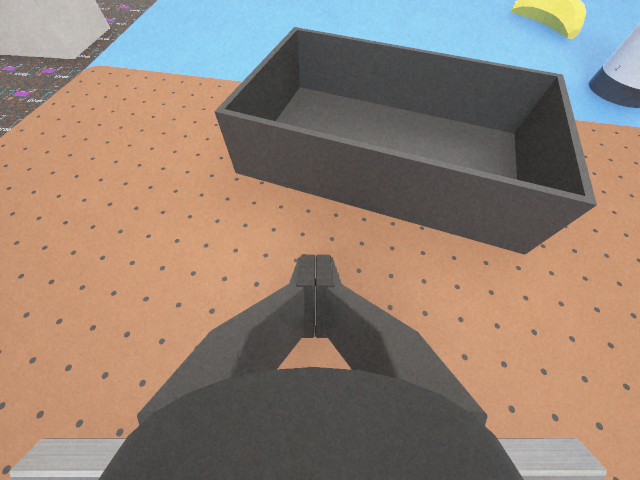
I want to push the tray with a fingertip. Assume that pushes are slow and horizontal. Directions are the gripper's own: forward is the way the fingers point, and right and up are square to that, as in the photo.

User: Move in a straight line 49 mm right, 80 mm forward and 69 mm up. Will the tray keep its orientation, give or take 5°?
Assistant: Yes.
